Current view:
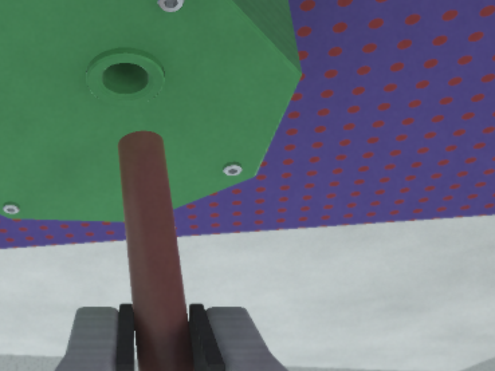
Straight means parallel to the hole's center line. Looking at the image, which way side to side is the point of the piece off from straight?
Left
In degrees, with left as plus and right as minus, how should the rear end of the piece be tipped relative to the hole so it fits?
+5°
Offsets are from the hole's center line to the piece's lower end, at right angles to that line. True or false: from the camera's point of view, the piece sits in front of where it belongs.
False
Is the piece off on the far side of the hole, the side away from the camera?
Yes
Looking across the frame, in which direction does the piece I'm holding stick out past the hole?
To the right.
